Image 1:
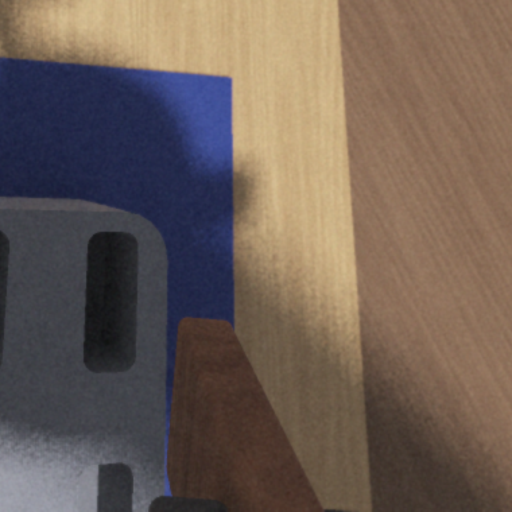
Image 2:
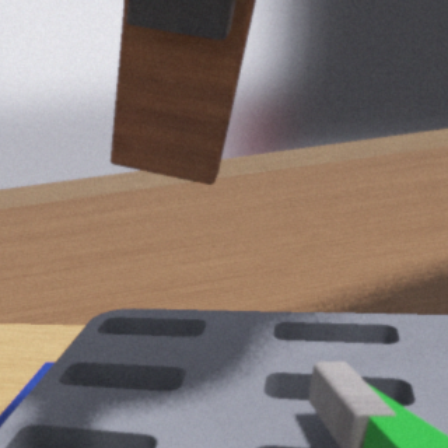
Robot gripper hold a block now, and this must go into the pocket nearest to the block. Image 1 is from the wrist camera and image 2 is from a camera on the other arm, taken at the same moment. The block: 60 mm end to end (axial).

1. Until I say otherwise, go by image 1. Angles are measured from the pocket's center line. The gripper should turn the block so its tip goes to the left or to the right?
So the tip goes to the left.
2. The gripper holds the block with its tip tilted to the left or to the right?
The tip is tilted to the right.
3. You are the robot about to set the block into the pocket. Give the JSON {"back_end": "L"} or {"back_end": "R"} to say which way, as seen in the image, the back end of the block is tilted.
{"back_end": "L"}
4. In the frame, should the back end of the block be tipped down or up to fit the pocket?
up
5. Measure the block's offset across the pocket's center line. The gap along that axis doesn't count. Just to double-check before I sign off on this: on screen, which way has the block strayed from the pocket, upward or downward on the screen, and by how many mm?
Downward, 6.2 mm
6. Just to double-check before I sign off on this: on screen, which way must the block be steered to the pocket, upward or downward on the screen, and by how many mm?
Upward, 6.2 mm
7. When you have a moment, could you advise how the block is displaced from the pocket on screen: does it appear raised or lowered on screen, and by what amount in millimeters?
Lowered, 6.2 mm
